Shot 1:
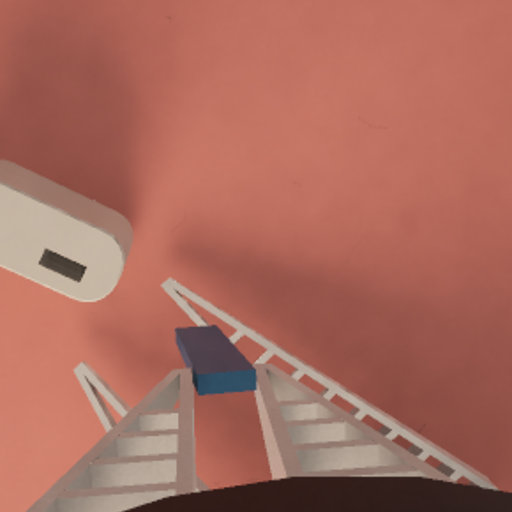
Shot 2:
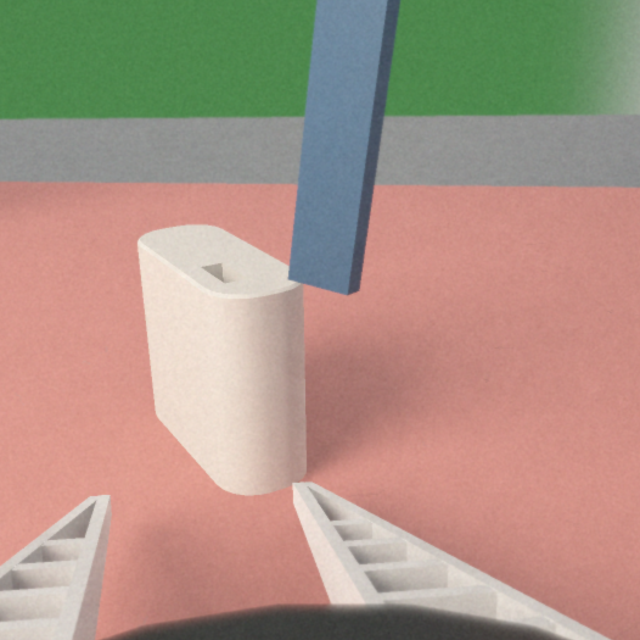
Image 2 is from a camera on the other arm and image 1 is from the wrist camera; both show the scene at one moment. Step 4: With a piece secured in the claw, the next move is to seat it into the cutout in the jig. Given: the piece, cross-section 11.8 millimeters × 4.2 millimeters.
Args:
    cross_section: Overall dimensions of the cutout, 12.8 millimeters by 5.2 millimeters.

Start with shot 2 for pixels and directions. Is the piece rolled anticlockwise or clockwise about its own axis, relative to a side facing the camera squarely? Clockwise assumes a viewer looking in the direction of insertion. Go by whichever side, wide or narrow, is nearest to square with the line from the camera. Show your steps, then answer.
Across its leading end, its midline runs from (294, 277) to (353, 293)
Square to the camera, that would run from (289, 281) to (357, 289)
So it's rolled about 29° clockwise
Final answer: Clockwise

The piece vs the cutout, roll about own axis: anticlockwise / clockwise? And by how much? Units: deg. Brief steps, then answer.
Across its leading end, its midline runs from (294, 277) to (353, 293)
Matched to the cutout, that would run from (306, 275) to (341, 295)
So it's rolled about 29° anticlockwise
Final answer: 29 degrees anticlockwise

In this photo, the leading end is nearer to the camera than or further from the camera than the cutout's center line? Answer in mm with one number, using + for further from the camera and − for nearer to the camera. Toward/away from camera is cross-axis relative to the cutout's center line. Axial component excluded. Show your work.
Shot 2: leading end at (323, 285), cutout at (223, 272)
Shot 1: leading end at (196, 333), cutout at (62, 265)
Let g be the gap along the axis, d the offset away from shot 2's camera, and s the offset to the right in shot 2
s ≈ 18.8 mm
In shot 2 it looks -3.0 mm out along the axis: 0.95 g + 0.32 d - 0.02 s = -3.0
In shot 1 it looks 40.9 mm across the axis (right is positive): -0.97 d + 0.24 s = 40.9
Solving: g = 9.9 mm, d = -37.5 mm
Final answer: -37.5

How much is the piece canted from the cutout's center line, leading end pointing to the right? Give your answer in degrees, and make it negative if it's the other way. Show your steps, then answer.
Leading end at (323, 285)
30 mm back along its center line: (346, 98)
If it were straight, that would be at (322, 99)
The difference has a component of 24.9 px to the right
At about 6.46 px/mm, that's 24.9 / 6.46 = 3.9 mm
Its tail end leans asin(3.9 / 30) = 7° that way, so its leading end points to the left
Final answer: -7

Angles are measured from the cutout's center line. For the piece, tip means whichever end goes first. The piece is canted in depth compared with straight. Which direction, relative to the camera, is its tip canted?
Toward the camera

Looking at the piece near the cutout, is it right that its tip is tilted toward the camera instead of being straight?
Yes

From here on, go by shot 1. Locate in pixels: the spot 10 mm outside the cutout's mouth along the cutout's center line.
(57, 272)

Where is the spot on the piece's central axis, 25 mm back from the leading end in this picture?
(204, 346)

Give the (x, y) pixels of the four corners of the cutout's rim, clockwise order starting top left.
(45, 248), (87, 267), (79, 283), (38, 264)

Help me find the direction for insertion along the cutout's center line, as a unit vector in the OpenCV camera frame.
[-0.11, -0.21, 0.97]

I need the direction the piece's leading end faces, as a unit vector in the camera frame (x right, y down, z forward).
[-0.17, -0.09, 0.98]

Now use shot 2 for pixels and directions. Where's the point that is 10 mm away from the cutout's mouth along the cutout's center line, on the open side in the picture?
(220, 226)

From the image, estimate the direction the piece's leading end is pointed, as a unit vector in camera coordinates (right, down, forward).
[-0.09, 0.91, 0.41]

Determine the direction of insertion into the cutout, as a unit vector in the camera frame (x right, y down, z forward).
[0.04, 0.88, 0.47]

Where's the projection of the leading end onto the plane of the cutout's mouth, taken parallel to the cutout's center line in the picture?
(323, 337)

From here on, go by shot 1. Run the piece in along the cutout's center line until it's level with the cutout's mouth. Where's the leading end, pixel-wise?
(195, 325)

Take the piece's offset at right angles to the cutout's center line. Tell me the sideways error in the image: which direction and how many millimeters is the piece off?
Right, 37.6 mm

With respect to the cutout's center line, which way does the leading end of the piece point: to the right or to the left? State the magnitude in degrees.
4 degrees left

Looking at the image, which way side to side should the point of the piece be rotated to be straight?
Right
